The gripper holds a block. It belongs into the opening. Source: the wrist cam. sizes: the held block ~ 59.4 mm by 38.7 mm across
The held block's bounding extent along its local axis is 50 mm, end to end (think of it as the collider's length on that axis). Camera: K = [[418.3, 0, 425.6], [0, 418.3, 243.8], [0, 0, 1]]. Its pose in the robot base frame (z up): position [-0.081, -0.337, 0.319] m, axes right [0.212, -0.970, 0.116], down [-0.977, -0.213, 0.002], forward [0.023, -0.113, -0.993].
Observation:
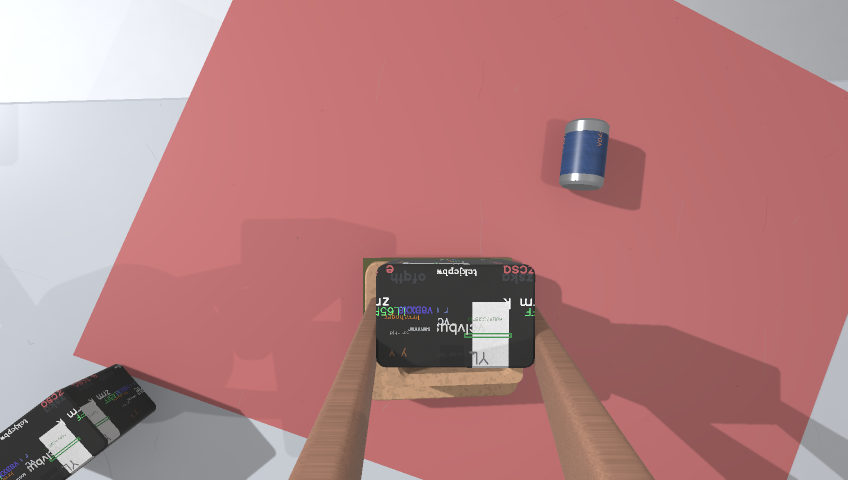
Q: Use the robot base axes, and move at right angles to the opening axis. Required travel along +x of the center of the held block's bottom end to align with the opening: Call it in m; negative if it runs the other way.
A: -0.023

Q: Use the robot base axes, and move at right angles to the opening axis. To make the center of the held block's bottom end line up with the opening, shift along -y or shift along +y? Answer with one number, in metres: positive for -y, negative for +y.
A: 0.016

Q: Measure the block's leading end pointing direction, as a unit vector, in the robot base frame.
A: [0.03, -0.11, -0.99]

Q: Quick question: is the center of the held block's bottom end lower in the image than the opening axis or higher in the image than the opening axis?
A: Higher

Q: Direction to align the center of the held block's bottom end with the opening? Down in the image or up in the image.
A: Down

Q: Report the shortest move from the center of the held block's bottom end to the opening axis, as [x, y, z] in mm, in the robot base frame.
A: [-22.8, -15.9, 0.0]

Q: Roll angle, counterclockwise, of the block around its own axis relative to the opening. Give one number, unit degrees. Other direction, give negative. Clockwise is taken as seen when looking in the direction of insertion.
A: 0

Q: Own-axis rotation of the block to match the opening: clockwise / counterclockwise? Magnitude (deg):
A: 0 deg
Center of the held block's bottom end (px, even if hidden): [448, 298]
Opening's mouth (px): [457, 335]
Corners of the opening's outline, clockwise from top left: [401, 297], [512, 296], [511, 371], [400, 375]
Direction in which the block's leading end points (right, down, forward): [0.00, -0.01, 1.00]
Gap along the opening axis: 0.033 m
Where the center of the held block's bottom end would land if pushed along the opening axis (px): [438, 290]
